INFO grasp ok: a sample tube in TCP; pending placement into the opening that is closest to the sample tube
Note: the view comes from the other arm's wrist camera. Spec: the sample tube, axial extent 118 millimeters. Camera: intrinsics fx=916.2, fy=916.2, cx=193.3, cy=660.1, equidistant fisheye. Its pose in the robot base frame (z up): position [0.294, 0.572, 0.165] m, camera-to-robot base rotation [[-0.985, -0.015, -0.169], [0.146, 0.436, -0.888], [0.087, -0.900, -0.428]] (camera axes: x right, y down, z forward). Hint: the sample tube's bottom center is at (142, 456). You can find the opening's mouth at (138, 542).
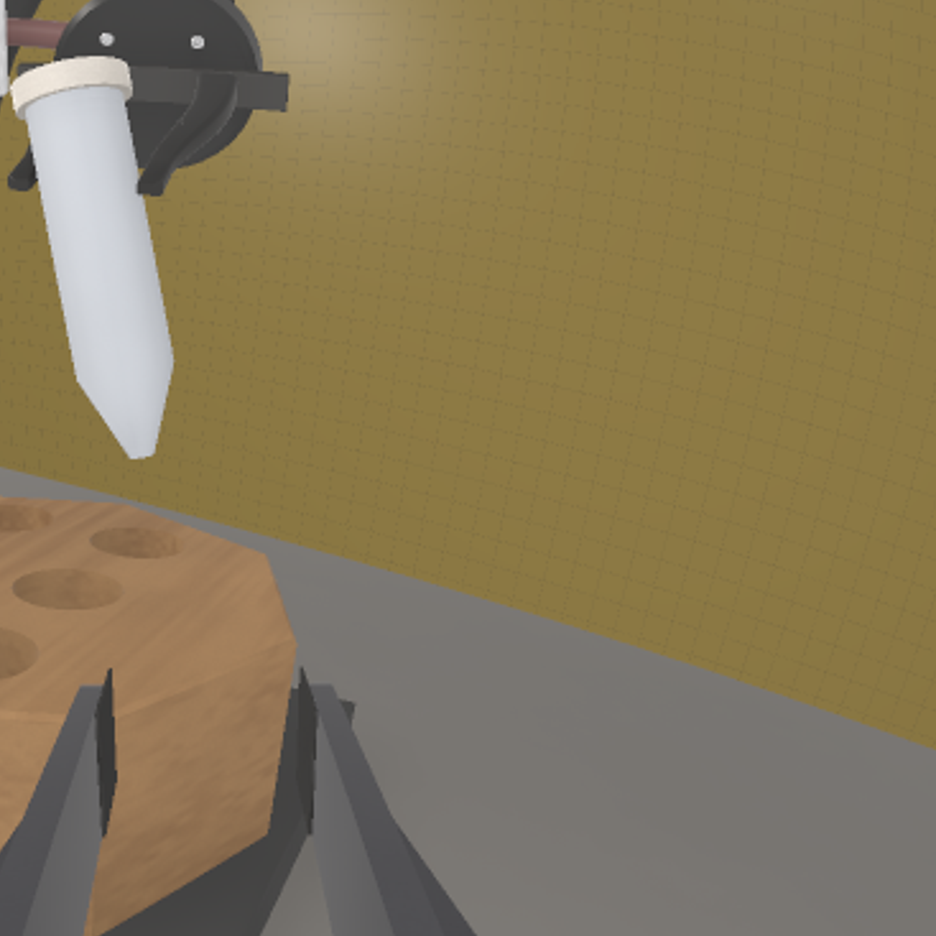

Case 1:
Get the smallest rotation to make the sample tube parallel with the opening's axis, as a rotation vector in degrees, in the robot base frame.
[-8, -14, 0]

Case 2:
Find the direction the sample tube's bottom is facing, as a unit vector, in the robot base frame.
[-0.24, 0.14, -0.96]

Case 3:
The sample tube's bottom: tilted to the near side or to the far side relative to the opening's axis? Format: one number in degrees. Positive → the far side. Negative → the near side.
-6

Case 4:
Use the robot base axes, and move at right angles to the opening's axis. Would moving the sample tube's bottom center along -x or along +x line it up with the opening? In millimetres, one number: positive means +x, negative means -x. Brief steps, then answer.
Move right ≈ 0.6 mm, along [-0.99, 0.11, 0.00]
Move to the far side ≈ -0.7 mm, along [-0.11, -0.99, 0.00]
x: 0.6 × -0.99 + -0.7 × -0.11 = -0.5 mm
Answer: -0.5

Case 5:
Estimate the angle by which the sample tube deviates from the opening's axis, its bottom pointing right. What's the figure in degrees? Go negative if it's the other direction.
15

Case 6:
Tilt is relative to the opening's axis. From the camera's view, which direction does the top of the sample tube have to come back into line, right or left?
Right
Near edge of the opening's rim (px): (137, 558)
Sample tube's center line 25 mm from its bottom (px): (126, 374)
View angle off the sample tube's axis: 84 degrees
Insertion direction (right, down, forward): [-0.09, 0.90, 0.43]
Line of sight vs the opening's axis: 72 degrees
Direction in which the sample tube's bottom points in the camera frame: [0.18, 0.93, 0.33]
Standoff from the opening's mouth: 26.7 mm
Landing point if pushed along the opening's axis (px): (136, 541)
